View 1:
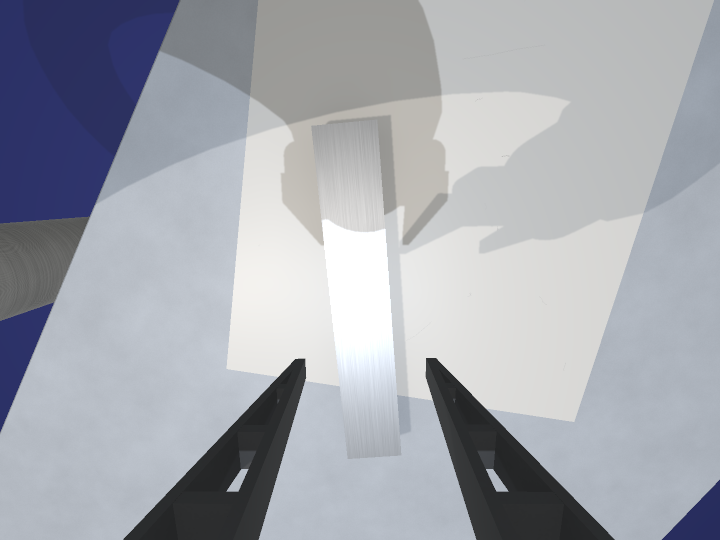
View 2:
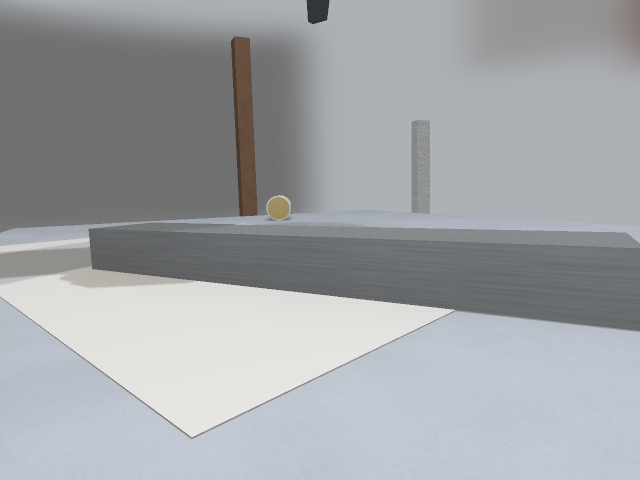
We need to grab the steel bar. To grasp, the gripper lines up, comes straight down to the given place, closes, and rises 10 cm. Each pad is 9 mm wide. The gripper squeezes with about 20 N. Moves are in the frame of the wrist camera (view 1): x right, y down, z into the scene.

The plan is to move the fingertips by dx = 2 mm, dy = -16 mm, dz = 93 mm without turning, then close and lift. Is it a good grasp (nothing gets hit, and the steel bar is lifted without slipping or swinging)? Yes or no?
No
